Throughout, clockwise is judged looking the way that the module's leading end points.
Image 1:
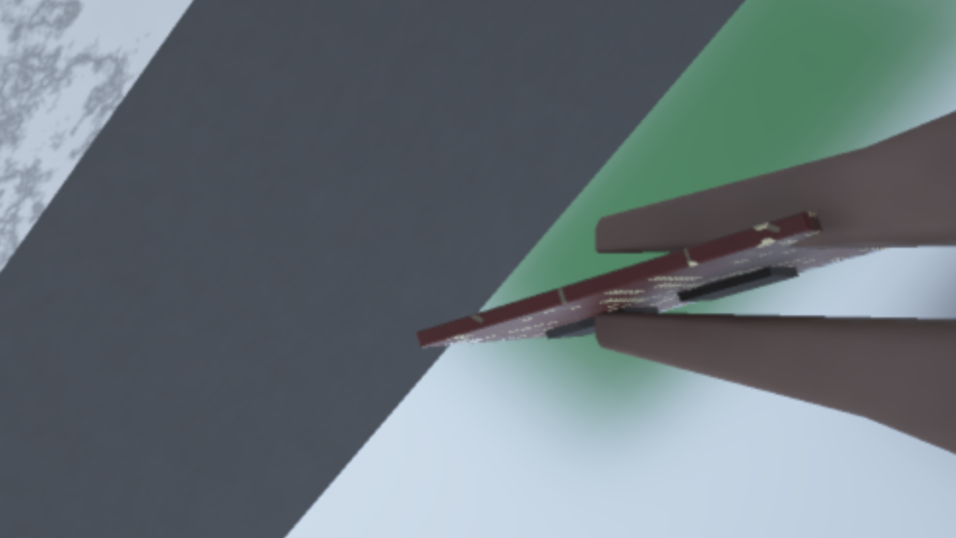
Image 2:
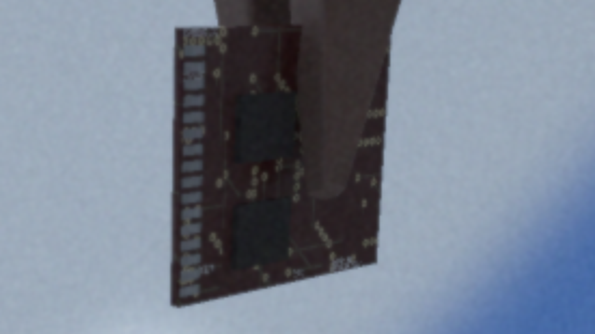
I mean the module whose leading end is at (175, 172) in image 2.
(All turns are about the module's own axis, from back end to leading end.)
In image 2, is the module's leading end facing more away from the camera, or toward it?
toward
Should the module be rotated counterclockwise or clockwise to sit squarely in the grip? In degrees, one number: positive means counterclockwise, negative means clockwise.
-17.9
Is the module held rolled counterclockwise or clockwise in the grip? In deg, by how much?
counterclockwise, 17.9°
